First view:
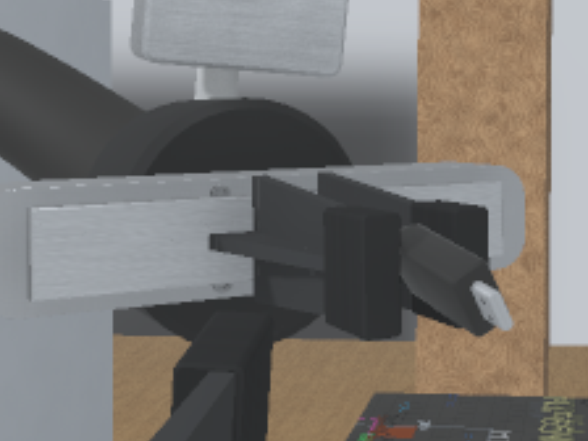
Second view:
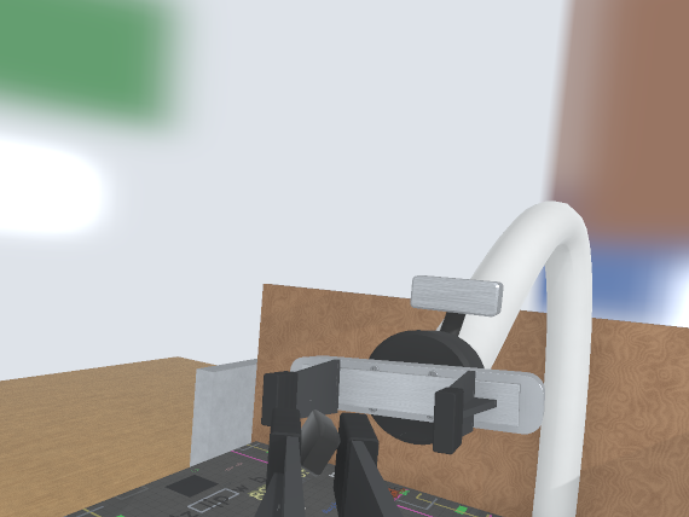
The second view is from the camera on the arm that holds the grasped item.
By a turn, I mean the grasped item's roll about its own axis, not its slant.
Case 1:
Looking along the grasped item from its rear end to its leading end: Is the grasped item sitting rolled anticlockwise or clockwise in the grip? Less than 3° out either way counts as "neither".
clockwise
